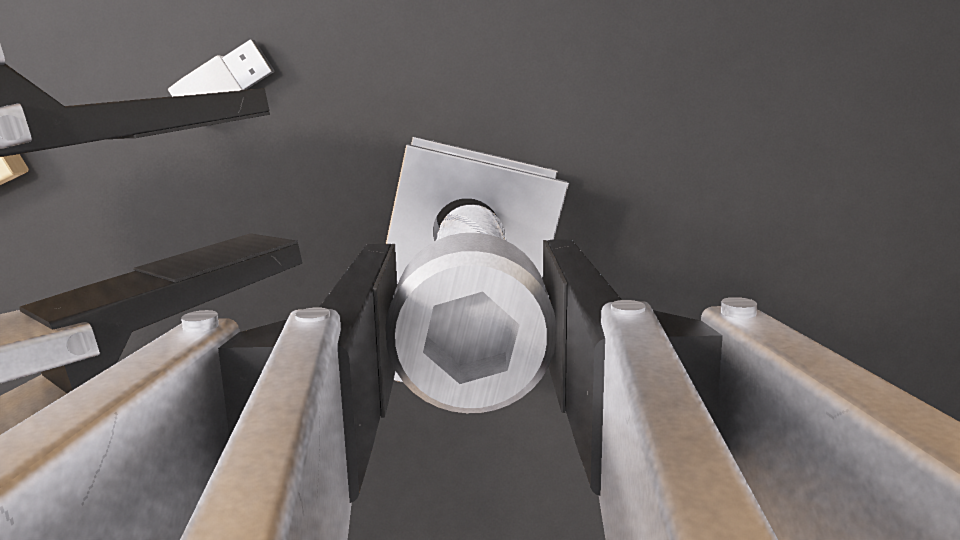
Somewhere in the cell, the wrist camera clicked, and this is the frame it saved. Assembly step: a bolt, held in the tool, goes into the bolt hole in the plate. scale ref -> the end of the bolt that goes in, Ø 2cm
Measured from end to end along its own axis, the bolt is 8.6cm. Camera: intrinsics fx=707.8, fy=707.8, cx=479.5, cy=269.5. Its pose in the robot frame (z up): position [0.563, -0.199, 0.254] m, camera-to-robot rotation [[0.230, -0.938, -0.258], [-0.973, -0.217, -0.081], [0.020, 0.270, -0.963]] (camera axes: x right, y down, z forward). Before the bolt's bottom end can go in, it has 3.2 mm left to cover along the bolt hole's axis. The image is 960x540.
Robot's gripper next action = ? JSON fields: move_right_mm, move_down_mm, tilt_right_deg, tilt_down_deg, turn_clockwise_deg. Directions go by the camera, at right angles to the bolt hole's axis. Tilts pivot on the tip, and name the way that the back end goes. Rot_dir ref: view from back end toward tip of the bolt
{"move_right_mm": -1.4, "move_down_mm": -0.7, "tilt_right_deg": 1, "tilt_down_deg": 1, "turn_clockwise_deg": 0}
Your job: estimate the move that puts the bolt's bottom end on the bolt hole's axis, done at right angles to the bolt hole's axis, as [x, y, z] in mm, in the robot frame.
[0.4, 1.5, 0.0]
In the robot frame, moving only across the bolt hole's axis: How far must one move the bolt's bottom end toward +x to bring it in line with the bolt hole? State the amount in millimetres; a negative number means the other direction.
+0.4
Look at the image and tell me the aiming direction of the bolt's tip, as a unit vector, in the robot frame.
[-0.01, -0.01, -1.00]
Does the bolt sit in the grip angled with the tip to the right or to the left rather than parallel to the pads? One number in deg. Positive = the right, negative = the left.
+1
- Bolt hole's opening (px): (466, 232)
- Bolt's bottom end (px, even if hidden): (471, 236)
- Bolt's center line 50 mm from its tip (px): (471, 283)
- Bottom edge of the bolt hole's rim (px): (467, 264)
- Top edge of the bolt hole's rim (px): (466, 198)
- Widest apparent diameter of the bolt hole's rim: 68 px
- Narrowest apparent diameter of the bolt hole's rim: 66 px
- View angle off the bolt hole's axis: 13 deg
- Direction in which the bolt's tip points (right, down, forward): [-0.01, -0.26, 0.97]
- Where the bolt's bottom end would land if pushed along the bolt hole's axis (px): (471, 234)
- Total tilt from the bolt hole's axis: 1 deg
